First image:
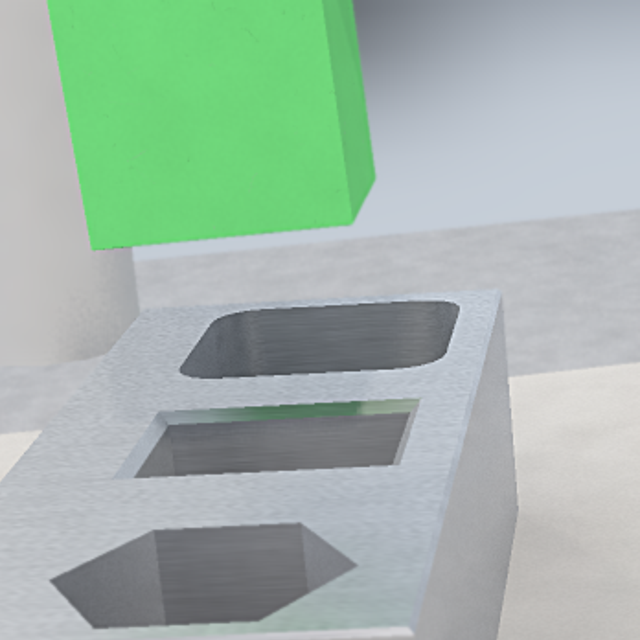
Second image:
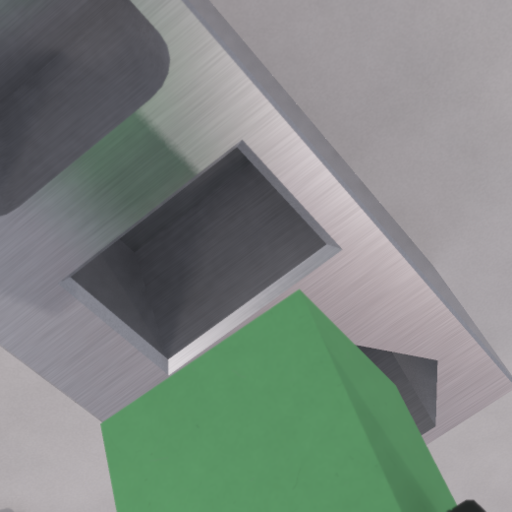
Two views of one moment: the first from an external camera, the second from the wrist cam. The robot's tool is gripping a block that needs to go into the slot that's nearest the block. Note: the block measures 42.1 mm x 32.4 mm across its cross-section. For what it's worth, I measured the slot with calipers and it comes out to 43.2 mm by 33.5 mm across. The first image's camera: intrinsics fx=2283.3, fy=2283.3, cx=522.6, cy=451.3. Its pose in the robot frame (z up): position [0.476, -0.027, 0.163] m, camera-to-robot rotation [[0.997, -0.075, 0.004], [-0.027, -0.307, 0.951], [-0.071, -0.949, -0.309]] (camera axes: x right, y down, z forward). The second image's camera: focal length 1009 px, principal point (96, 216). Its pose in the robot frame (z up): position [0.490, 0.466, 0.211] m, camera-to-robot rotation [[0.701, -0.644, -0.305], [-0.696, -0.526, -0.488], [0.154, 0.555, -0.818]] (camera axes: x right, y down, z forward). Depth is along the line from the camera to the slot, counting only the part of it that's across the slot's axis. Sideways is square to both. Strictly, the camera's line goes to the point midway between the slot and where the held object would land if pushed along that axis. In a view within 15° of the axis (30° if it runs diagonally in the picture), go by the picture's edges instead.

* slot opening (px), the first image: (273, 436)
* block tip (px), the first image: (239, 214)
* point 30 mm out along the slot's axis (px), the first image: (254, 264)
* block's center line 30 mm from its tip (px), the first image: (210, 32)
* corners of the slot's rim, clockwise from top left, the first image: (167, 414), (409, 401), (388, 461), (126, 475)
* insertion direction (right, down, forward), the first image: [0.07, 0.95, 0.31]
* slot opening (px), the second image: (202, 266)
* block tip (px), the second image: (249, 403)
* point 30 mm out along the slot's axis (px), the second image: (242, 364)
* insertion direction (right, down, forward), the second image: [-0.15, -0.55, 0.82]
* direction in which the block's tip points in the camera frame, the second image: [-0.14, -0.59, 0.80]
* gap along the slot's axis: 38.6 mm
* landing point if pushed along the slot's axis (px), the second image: (197, 271)
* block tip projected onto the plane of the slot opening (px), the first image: (263, 437)
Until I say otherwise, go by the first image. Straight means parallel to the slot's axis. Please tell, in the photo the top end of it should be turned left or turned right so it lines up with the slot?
right
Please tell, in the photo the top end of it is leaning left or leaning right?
left
